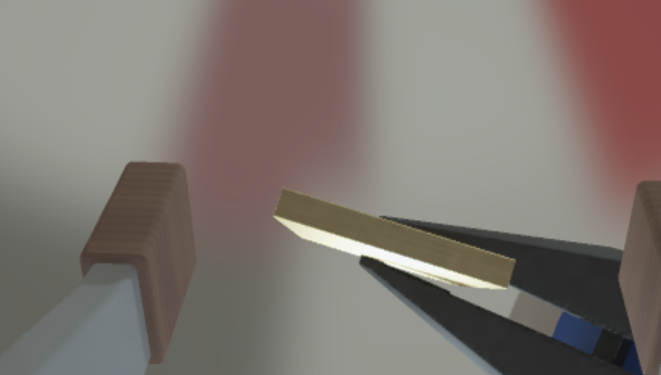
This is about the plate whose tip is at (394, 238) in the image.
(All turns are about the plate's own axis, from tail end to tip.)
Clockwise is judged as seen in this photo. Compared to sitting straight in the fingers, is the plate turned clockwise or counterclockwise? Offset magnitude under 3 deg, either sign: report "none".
counterclockwise
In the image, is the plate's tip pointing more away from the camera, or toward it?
toward
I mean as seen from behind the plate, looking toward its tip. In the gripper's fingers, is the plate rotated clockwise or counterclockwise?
clockwise
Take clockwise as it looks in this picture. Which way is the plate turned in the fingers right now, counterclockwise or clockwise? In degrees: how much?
counterclockwise, 6.5 deg
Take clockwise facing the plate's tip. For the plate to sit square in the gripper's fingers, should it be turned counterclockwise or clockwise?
clockwise
